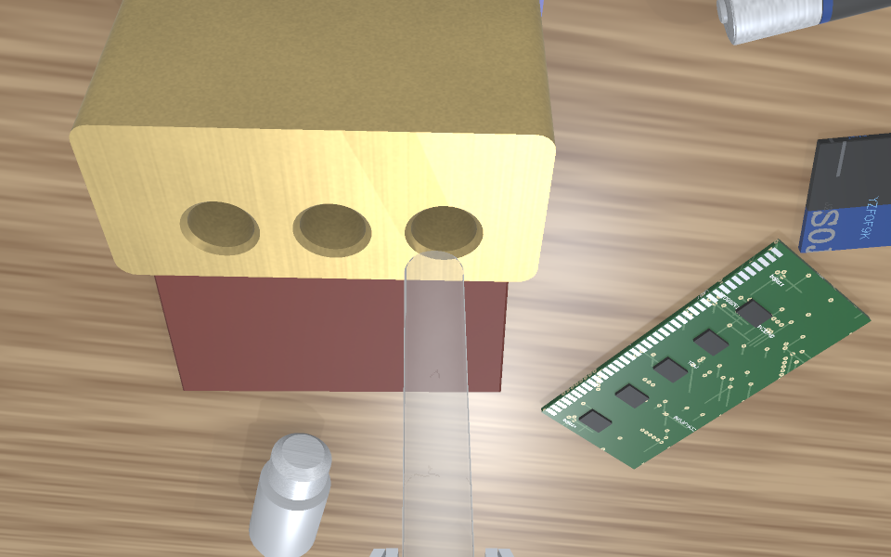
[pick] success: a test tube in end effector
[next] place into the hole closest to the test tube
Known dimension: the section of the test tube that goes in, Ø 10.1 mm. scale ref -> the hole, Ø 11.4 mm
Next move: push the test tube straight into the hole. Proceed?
No. Tilt the test tube's back end 5 deg nearer to the camera, pivoting on its tip. Shift the test tube 2 mm to the right and 2 mm nearer to the camera. Then slide it straight in.
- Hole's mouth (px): [443, 233]
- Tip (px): [434, 266]
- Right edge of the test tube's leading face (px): [460, 266]
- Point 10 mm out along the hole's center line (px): [443, 278]
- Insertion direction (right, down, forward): [0.00, -0.76, 0.65]
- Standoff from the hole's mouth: 6 mm
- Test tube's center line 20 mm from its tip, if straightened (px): [432, 363]
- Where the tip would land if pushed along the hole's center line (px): [434, 241]
